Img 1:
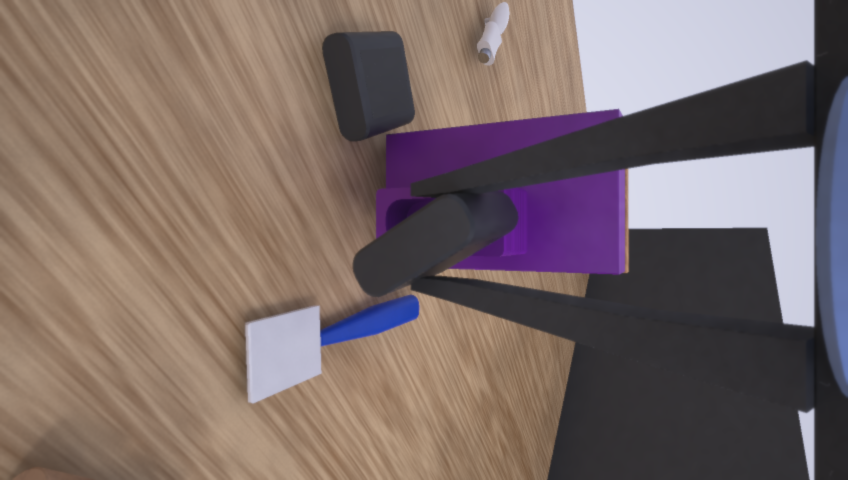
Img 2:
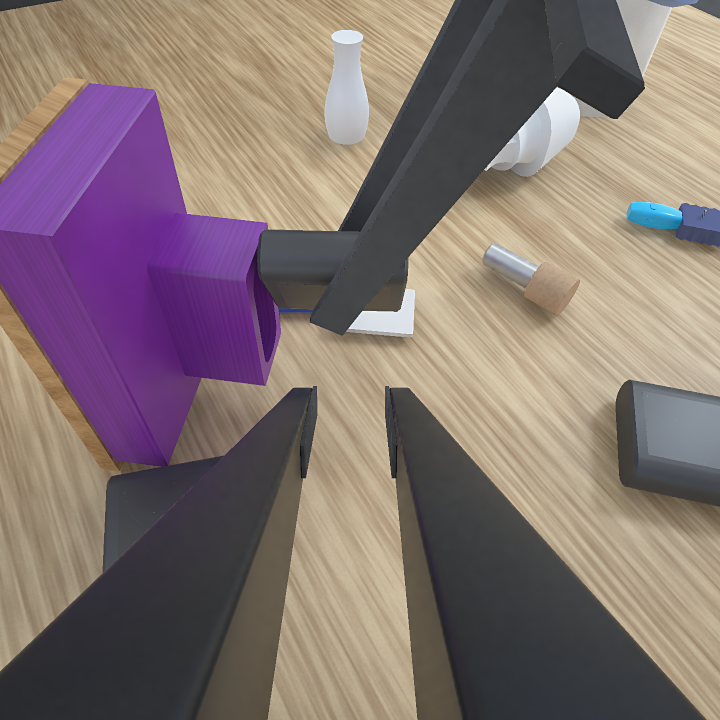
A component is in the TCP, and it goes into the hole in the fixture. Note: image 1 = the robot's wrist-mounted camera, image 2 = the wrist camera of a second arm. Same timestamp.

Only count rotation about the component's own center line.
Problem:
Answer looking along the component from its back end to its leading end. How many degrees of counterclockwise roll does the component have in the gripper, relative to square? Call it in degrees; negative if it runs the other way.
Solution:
29

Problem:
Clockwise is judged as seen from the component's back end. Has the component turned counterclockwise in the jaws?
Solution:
Yes

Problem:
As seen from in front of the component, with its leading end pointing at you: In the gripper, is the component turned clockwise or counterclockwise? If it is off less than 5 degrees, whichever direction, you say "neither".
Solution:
Clockwise

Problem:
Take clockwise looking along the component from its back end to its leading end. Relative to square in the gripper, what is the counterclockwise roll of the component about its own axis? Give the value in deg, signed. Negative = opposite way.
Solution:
29
